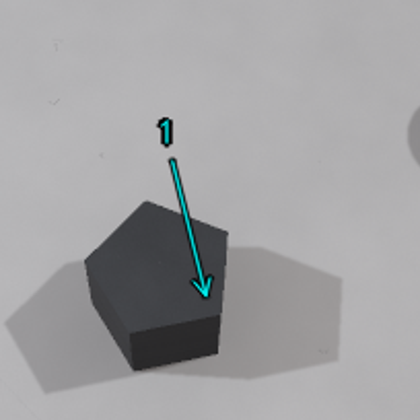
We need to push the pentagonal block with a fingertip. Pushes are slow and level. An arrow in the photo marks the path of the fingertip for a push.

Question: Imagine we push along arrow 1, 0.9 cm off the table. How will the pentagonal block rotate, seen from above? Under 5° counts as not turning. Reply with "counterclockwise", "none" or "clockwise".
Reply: clockwise
